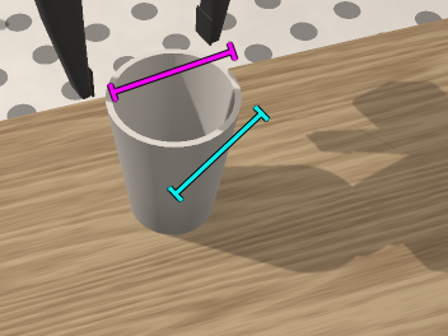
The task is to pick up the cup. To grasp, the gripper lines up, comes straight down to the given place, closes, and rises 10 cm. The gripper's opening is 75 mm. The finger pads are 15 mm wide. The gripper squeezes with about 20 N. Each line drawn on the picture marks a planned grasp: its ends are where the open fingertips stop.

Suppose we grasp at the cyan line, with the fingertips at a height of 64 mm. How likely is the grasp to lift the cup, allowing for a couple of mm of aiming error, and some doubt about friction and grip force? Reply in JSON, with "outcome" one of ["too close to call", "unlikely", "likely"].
{"outcome": "unlikely"}
